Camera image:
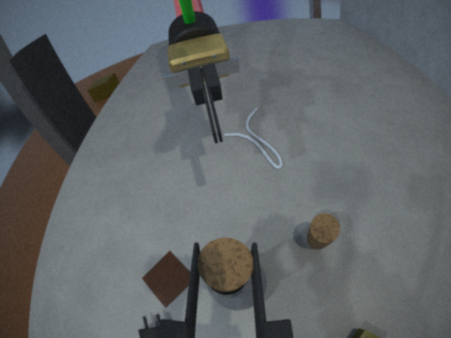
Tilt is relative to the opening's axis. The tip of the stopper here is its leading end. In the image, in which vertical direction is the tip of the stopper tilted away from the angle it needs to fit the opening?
Down

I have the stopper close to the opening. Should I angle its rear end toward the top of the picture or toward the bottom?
Bottom

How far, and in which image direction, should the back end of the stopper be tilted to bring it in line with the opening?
10.8° to the left

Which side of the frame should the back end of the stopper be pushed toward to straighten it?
Left
